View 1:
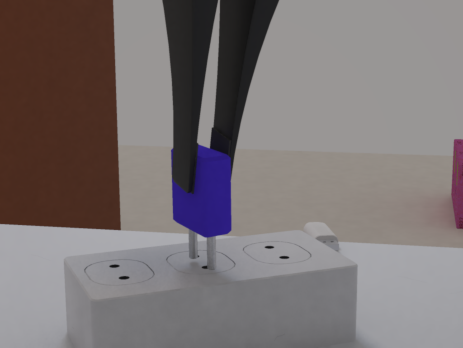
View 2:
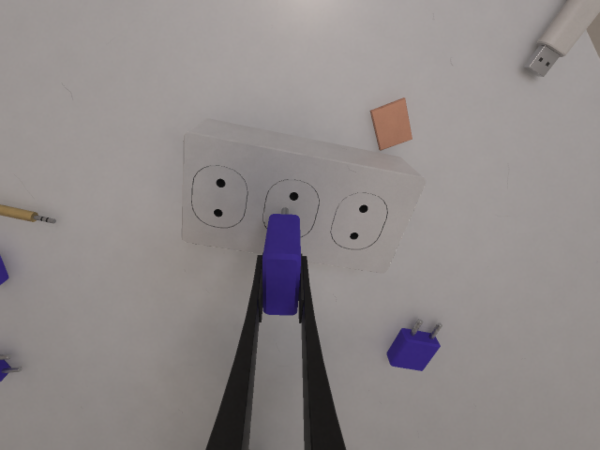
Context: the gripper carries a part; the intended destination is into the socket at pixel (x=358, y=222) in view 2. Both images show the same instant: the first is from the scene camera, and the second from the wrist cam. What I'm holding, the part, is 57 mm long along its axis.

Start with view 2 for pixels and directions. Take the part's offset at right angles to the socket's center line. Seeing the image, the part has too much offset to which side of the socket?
The left
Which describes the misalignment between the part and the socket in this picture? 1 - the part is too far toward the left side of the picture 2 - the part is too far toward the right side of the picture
1
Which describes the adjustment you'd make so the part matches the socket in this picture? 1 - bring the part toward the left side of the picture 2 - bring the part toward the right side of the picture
2
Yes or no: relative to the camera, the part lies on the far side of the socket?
No
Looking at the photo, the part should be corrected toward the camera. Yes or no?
No
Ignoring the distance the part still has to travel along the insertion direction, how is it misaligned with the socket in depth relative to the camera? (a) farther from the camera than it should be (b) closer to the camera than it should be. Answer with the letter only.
b
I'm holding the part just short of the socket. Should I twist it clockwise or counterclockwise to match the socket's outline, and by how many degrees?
Clockwise, 9 degrees.
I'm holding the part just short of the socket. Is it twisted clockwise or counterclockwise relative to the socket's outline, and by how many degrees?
Counterclockwise, 9 degrees.
